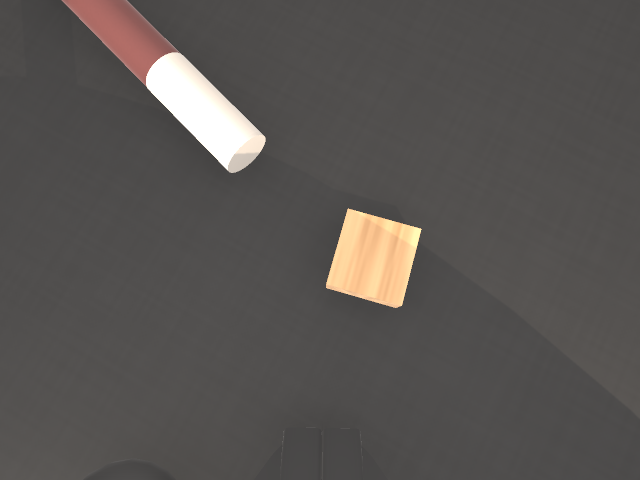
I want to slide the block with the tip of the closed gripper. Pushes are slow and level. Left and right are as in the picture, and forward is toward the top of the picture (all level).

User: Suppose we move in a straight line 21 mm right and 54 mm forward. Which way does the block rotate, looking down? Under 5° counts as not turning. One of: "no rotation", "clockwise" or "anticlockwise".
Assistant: anticlockwise
